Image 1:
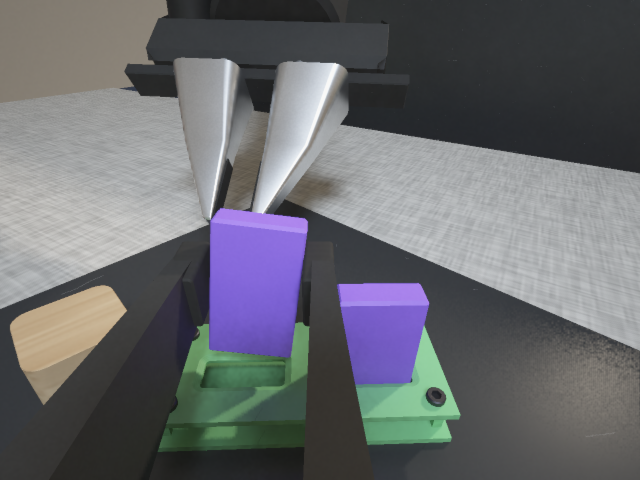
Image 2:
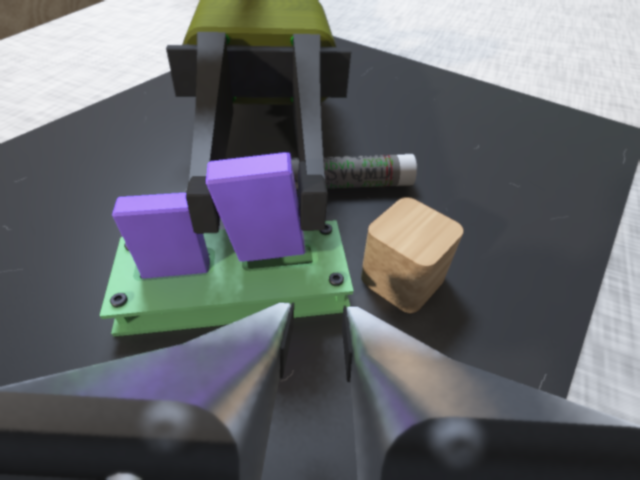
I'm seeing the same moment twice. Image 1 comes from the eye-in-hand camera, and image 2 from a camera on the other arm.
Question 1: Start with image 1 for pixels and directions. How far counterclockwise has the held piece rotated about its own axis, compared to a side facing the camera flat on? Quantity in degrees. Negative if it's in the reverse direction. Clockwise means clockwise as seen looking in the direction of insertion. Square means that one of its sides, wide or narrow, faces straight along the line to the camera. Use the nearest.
-6.3

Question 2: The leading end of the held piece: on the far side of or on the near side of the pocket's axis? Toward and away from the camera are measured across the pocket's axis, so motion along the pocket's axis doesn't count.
Far side

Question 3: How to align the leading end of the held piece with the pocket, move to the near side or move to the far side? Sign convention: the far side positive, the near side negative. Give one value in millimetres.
-2.9

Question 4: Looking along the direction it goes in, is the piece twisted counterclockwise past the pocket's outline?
No.

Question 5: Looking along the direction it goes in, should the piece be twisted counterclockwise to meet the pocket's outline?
Yes.

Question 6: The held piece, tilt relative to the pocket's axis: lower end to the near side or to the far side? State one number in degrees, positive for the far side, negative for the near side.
-5.5

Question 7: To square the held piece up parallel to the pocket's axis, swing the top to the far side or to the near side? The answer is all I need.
Near side

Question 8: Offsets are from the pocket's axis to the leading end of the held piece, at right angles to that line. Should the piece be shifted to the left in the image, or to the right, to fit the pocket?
It should be shifted to the left.

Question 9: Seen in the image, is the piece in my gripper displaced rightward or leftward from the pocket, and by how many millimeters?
Rightward, 3.4 mm

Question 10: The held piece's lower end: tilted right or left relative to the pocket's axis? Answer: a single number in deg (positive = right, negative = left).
-7.8

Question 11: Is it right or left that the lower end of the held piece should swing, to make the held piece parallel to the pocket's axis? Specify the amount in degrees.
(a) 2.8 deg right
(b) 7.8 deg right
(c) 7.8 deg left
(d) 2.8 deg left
b
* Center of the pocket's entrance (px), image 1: (243, 370)
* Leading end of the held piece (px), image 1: (252, 345)
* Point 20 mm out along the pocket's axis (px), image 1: (238, 324)
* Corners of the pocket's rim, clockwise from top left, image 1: (206, 358), (285, 357), (284, 383), (198, 386)
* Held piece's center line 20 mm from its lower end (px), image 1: (256, 291)
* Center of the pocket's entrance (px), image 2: (279, 254)
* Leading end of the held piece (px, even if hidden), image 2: (272, 249)
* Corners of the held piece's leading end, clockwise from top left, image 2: (242, 244), (301, 237), (303, 253), (241, 260)
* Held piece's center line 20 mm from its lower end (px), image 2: (262, 215)
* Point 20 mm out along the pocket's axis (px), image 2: (277, 218)
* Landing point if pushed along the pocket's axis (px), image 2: (273, 261)
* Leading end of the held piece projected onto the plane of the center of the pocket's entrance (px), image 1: (253, 361)

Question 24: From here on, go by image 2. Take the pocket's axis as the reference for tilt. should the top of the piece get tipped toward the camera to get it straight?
no
